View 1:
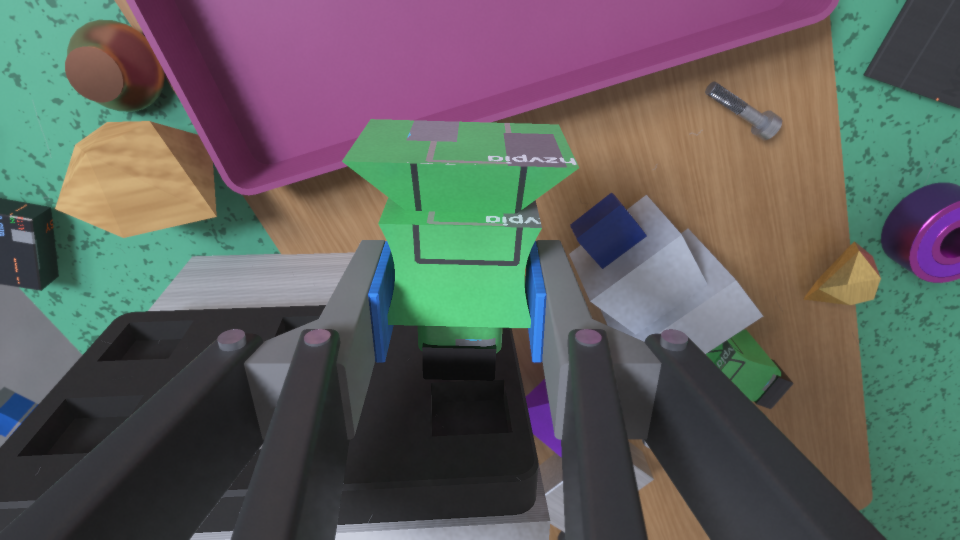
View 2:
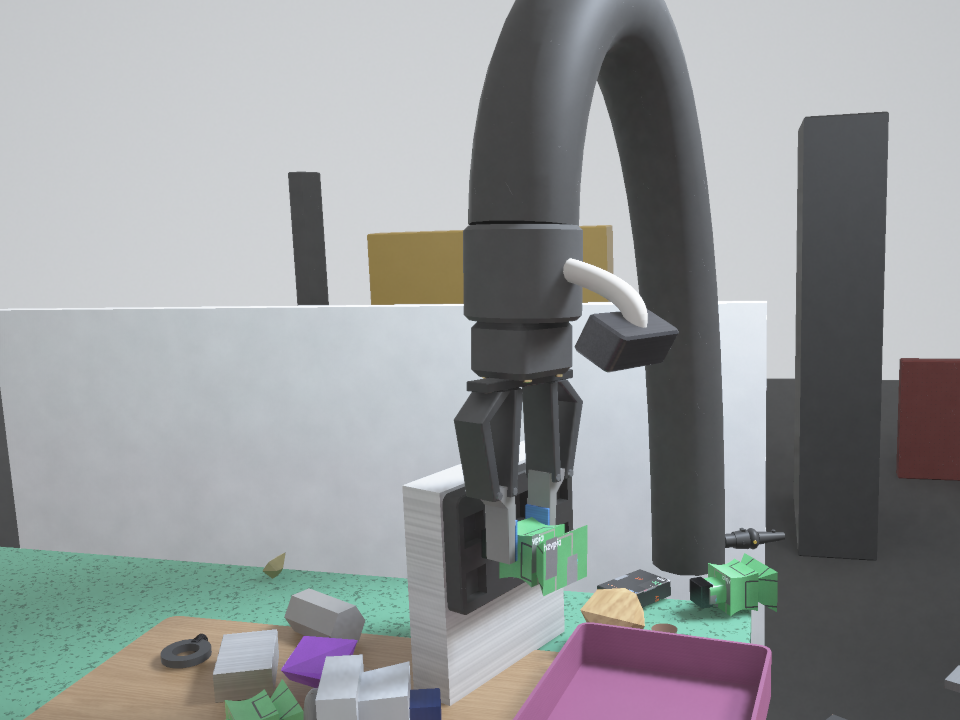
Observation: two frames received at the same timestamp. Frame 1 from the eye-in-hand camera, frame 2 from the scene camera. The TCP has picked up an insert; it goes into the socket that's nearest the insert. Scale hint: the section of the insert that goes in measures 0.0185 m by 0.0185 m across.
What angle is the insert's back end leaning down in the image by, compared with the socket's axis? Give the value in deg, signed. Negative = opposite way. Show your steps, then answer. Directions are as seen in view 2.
Tip at [490, 540]
50 mm back along its center line: [552, 556]
If it were straight, that would be at [553, 555]
The difference has a component of 1.1 px down in the image
At about 1.63 px/mm, that's 1.1 / 1.63 = 0.7 mm
Its back end leans asin(0.7 / 50) = 1° that way, so its tip points up in the image
Answer: 1
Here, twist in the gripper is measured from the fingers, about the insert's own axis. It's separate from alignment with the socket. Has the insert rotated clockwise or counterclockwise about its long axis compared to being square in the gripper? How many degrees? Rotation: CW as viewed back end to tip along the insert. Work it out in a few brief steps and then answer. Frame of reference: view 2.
Across its tip, its midline runs from [490, 553] to [490, 527]
Square in the fingers, that would run from [490, 553] to [490, 527]
So it's rolled about 0°
Answer: 0 deg
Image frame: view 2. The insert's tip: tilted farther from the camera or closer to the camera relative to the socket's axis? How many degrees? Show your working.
If it were straight, the insert would be seen about 54° from end-on
It's seen about 53° from end-on
Its back end leans 54 - 53 = 1° closer to the camera, so its tip points farther from the camera
Answer: Farther, 1 deg
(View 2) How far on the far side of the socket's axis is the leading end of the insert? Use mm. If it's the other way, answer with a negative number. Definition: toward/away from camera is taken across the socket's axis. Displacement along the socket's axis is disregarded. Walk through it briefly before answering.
View 2: tip at [490, 540], socket at [474, 529]
View 1: tip at [459, 359], socket at [469, 406]
Let g be the gap along the axis, d the offset away from view 2's camera, and s the offset downward in view 2
s ≈ 4.7 mm
In view 2 it looks 11.8 mm out along the axis: 0.8 g + 0.6 d = 11.8
In view 1 it looks -2.5 mm across the axis (right is positive): -0.93 d + 0.38 s = -2.5
Solving: g = 11.3 mm, d = 4.6 mm
Answer: 4.6
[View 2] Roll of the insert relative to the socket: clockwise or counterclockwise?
Clockwise
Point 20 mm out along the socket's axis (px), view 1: [468, 346]
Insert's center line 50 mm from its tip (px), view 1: [462, 185]
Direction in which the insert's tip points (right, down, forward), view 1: [-0.03, 0.88, 0.48]
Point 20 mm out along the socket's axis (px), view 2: [498, 534]
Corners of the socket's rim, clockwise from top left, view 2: [463, 518], [483, 509], [484, 539], [464, 549]
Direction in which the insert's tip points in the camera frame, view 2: [-0.76, -0.07, 0.64]
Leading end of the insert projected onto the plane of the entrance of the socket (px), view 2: [476, 537]
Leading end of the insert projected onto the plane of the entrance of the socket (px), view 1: [460, 391]
